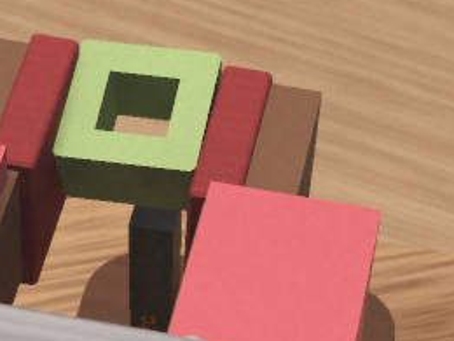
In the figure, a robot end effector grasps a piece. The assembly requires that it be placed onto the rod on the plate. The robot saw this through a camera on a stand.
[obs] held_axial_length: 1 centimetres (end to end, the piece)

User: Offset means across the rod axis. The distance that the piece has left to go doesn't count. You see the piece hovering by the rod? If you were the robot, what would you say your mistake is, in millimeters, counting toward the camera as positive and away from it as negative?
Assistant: +6.9 mm
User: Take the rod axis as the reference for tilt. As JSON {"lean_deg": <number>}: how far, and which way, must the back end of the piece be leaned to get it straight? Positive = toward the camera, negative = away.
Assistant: {"lean_deg": -9}
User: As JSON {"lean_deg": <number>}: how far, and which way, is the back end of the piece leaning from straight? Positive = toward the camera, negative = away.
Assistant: {"lean_deg": 9}
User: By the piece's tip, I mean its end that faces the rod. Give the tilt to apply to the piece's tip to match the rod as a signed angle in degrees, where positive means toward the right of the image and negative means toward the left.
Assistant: -5°
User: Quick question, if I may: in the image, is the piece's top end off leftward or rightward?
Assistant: It is off 5° leftward.
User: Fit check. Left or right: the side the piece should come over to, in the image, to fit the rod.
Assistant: Right
